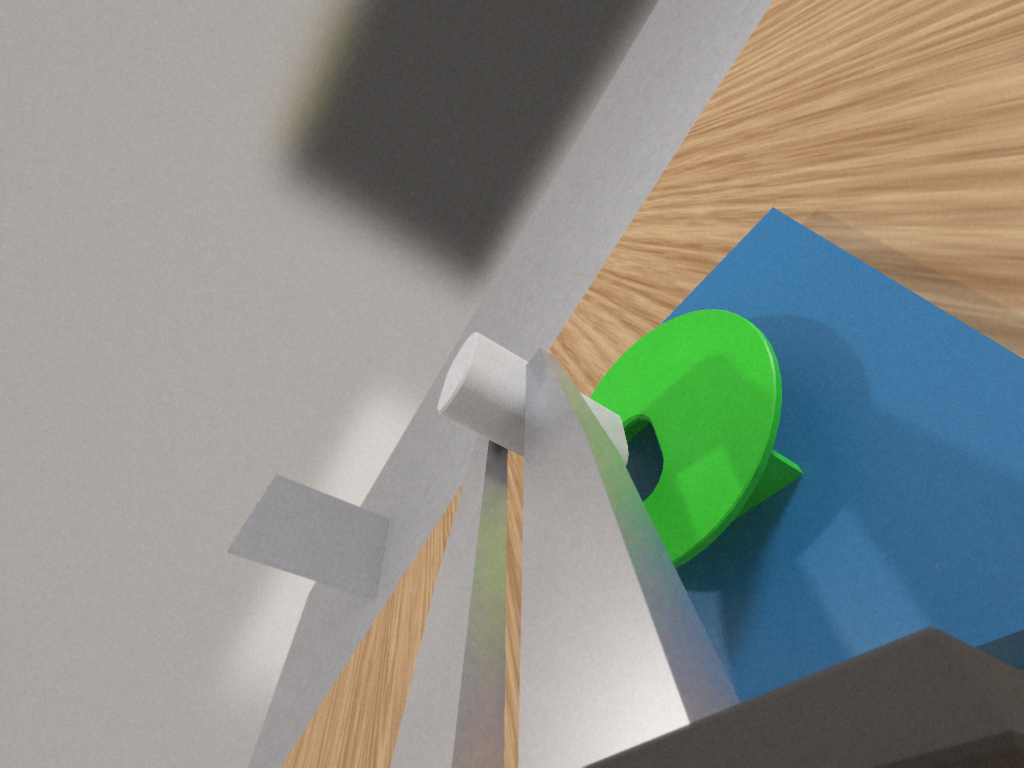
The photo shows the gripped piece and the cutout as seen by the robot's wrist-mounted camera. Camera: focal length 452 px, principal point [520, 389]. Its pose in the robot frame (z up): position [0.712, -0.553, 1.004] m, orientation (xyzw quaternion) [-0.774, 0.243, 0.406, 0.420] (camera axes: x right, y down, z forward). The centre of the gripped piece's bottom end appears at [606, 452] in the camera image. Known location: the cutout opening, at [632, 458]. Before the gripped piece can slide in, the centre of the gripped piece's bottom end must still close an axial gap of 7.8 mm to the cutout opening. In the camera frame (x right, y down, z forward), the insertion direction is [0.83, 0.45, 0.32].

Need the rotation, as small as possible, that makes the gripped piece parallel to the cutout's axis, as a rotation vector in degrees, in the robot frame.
[2, 0, 0]
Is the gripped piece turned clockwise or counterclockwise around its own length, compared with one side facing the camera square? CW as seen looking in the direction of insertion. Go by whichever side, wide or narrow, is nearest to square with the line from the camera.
clockwise
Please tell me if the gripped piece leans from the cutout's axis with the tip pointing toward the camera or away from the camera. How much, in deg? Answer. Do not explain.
1° toward
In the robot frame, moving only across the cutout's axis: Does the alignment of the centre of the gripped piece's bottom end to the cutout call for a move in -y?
yes
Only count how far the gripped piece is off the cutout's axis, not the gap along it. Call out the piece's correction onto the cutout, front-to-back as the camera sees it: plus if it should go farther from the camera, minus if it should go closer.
-2 mm
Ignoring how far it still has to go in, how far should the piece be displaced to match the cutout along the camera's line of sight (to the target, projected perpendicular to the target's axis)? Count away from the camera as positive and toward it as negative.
-2 mm
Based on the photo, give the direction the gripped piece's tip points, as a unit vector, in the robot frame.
[0.00, -0.03, -1.00]
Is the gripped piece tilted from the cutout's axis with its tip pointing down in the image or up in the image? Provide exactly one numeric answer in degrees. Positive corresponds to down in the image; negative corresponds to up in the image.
1
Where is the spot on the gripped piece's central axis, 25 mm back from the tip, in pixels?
[540, 416]
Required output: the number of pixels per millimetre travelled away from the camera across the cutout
1.9
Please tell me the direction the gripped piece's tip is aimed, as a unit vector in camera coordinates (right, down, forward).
[0.83, 0.47, 0.30]
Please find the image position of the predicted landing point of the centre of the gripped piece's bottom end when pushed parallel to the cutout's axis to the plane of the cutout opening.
[625, 462]
